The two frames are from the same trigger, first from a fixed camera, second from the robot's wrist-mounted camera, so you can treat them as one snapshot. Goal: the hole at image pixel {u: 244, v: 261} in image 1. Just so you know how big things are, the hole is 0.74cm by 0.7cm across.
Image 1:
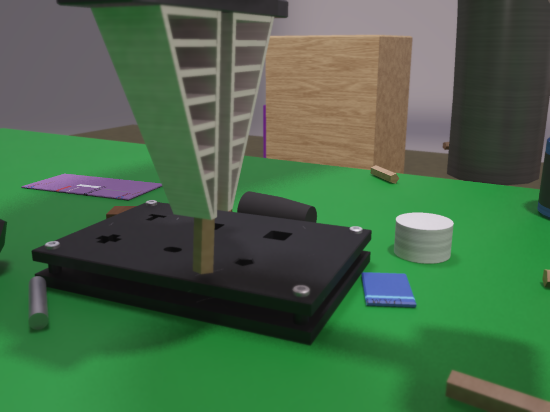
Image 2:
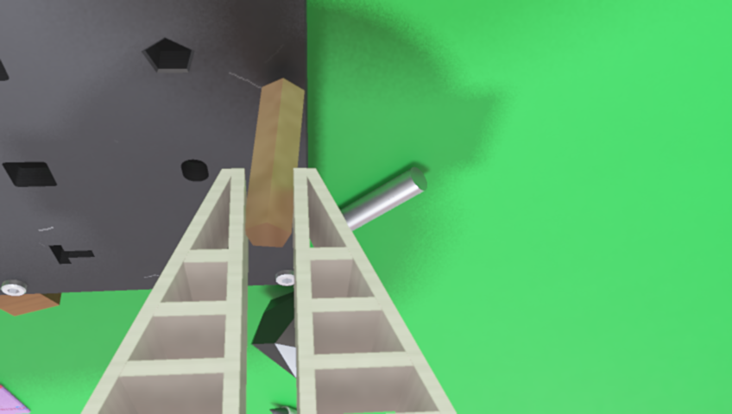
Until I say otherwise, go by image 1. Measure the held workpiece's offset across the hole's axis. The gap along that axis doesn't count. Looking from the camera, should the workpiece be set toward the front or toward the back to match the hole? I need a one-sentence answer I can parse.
It should be set toward the back.
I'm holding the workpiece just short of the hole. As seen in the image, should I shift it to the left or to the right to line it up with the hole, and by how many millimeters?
To the right, 14 mm
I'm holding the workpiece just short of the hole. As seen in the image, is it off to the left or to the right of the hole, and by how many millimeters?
To the left, 14 mm
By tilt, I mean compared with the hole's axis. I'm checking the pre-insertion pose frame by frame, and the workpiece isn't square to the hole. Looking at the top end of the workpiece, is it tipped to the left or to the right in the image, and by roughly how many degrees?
To the right, about 4°
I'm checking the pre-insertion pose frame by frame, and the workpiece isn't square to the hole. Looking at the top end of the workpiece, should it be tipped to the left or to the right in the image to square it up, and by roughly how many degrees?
To the left, about 4°
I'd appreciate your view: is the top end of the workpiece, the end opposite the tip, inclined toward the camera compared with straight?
No
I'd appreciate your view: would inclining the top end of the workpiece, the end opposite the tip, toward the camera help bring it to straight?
Yes
